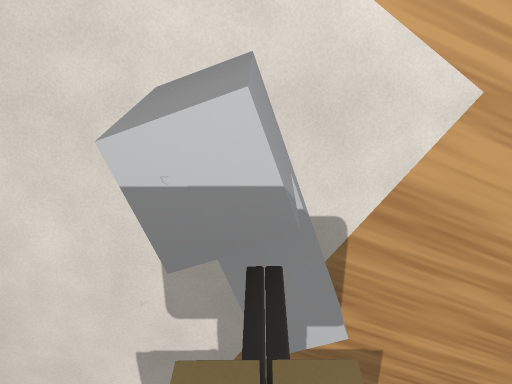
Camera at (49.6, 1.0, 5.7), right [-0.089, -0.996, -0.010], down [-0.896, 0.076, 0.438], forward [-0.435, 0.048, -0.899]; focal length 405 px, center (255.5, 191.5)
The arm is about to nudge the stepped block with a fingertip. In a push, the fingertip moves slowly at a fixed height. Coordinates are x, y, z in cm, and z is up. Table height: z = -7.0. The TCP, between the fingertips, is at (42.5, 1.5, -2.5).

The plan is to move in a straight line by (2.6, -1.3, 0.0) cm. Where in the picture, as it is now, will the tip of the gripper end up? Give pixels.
(311, 203)

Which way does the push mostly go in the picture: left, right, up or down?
up

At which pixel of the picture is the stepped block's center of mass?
(245, 203)

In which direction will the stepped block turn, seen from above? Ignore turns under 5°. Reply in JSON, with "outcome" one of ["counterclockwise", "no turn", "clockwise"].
{"outcome": "counterclockwise"}

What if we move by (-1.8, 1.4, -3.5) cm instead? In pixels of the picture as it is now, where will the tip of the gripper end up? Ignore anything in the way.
(228, 275)

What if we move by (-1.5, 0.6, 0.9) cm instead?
(246, 370)

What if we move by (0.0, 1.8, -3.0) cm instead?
(209, 239)

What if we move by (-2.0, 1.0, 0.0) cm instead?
(235, 355)
